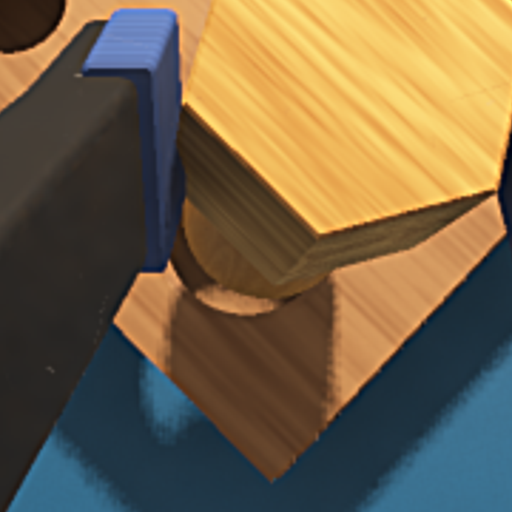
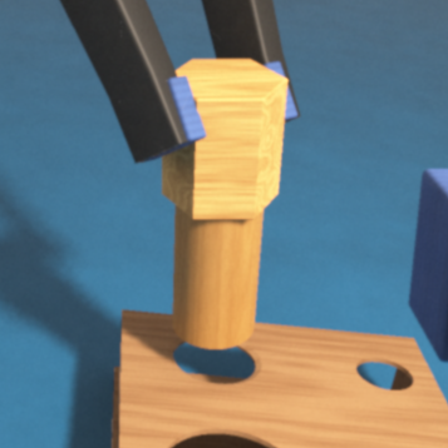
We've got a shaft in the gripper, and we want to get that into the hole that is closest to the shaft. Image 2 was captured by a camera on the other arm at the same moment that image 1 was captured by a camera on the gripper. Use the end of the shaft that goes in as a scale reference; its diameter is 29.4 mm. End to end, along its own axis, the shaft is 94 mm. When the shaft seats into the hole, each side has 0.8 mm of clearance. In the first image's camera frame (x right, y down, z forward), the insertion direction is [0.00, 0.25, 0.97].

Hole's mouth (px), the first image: (247, 229)
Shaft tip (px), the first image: (268, 213)
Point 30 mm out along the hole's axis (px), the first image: (234, 198)
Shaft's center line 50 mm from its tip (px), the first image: (306, 152)
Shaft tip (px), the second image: (213, 323)
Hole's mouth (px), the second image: (214, 357)
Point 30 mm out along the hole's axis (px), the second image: (227, 287)
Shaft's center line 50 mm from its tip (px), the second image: (219, 203)
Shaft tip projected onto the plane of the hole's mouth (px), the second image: (206, 361)
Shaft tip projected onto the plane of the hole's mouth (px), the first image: (273, 229)
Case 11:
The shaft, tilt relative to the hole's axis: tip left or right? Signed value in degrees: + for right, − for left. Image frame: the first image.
-9
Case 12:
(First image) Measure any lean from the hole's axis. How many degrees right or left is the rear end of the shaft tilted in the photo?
9° right.
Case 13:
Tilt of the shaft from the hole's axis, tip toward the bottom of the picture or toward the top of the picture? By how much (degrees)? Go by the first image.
Up, 1°
